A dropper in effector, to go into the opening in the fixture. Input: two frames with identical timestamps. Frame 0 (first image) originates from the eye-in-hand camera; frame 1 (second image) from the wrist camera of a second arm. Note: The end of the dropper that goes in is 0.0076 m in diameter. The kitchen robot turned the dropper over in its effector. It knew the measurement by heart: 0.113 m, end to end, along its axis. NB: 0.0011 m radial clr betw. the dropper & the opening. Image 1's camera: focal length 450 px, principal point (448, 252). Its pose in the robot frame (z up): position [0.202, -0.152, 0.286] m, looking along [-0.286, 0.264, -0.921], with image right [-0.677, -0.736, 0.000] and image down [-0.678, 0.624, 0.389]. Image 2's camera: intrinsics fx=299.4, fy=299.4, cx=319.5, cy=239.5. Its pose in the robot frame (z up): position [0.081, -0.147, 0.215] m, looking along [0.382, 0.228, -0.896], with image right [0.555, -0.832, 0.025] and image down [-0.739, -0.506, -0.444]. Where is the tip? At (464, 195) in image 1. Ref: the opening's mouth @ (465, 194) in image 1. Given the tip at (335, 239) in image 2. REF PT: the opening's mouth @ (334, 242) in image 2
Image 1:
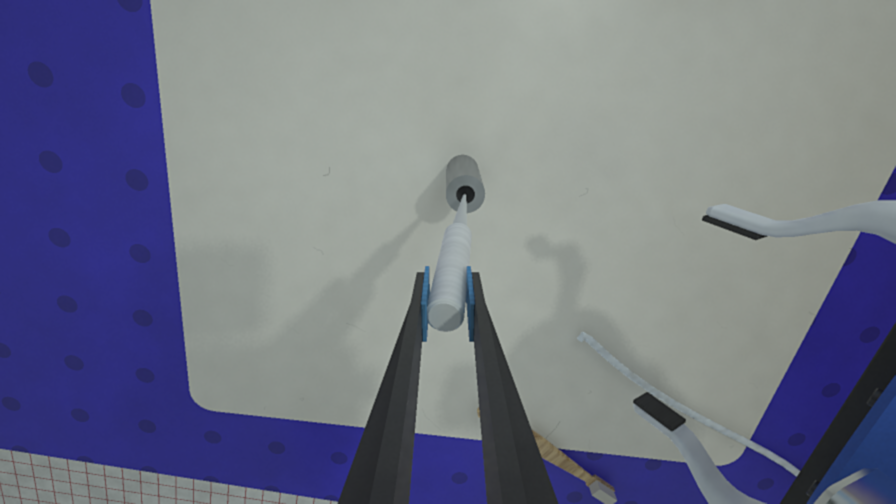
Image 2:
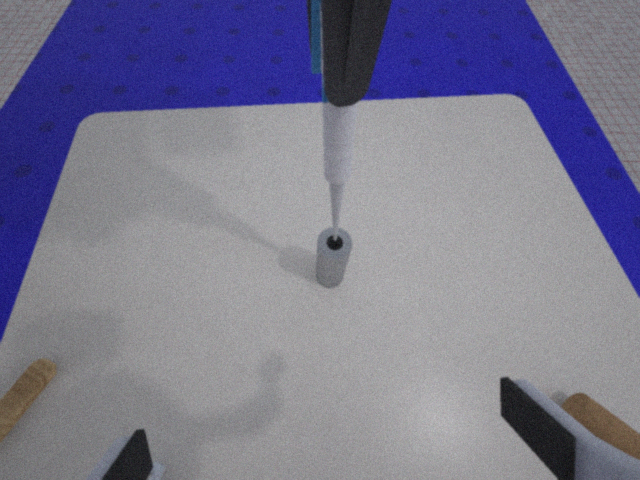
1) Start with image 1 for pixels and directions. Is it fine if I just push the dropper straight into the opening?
Not yet. Swing the dropper's back end 5.0° right, pivoting on its tip. Then push it straight in.
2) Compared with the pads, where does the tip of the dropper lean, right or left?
right
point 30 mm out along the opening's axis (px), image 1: (467, 212)
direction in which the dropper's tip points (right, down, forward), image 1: [0.08, -0.42, 0.91]
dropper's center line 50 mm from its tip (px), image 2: (337, 178)
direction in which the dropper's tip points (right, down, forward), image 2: [0.03, 0.51, 0.86]
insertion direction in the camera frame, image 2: [-0.02, 0.44, 0.90]
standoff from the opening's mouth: 3.0 mm
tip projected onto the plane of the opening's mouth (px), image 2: (334, 241)
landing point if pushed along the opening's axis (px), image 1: (464, 194)
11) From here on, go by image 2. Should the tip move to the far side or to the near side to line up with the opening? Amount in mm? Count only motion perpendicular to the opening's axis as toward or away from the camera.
near side, 0.6 mm
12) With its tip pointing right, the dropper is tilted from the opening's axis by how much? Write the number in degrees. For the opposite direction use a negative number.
3.5
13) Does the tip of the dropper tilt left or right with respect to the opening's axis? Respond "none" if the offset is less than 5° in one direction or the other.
none
